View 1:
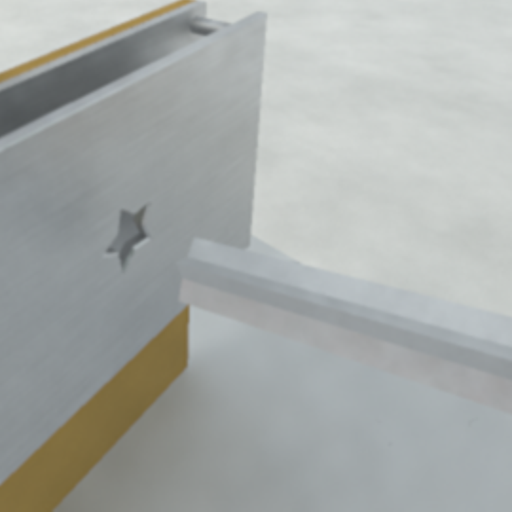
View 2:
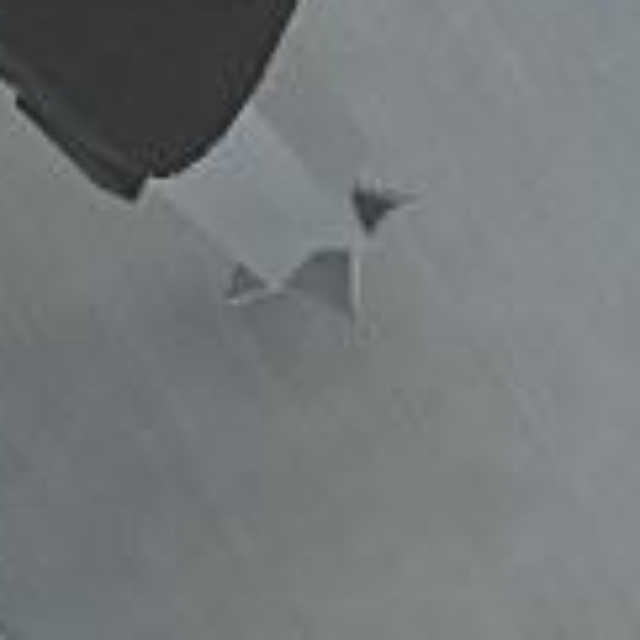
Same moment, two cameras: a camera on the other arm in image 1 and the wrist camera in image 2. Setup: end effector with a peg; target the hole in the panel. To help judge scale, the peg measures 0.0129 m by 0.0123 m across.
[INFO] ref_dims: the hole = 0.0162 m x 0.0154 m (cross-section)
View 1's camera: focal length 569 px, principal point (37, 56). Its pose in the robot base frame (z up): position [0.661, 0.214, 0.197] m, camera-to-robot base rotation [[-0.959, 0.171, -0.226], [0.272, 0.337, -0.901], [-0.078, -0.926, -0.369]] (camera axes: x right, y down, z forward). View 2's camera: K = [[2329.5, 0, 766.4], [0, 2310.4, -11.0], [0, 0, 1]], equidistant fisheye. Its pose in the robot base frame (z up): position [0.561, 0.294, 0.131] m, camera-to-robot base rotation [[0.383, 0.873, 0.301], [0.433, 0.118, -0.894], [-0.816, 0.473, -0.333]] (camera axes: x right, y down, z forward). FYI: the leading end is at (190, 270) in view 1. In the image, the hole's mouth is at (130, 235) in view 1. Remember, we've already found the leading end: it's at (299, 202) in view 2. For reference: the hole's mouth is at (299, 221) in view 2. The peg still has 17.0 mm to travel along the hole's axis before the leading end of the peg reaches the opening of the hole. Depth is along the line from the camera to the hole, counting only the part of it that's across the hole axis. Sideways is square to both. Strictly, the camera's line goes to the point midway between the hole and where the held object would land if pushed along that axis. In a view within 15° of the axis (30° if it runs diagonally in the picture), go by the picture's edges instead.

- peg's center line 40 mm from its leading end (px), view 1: (423, 339)
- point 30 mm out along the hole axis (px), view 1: (252, 306)
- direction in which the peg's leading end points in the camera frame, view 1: [-0.74, -0.02, 0.68]
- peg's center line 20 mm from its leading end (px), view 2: (240, 137)
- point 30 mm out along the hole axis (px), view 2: (311, 142)
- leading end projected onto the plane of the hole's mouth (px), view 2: (293, 242)
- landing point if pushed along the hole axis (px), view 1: (126, 233)
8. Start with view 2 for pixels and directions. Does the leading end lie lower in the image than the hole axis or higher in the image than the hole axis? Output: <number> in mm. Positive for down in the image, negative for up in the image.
1.7
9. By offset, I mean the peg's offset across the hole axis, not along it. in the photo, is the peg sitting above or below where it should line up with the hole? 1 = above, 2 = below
2
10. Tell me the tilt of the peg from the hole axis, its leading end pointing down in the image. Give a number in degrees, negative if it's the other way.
1
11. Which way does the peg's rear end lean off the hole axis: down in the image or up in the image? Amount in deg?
up, 1°
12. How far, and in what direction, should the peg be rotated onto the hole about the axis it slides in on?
25 degrees clockwise
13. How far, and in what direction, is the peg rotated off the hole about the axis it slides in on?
25 degrees counterclockwise
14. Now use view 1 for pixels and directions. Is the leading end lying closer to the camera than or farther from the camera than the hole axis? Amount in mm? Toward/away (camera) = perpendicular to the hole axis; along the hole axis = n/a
closer, 1.8 mm
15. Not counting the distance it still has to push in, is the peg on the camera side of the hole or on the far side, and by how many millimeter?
On the camera side, 1.8 mm.
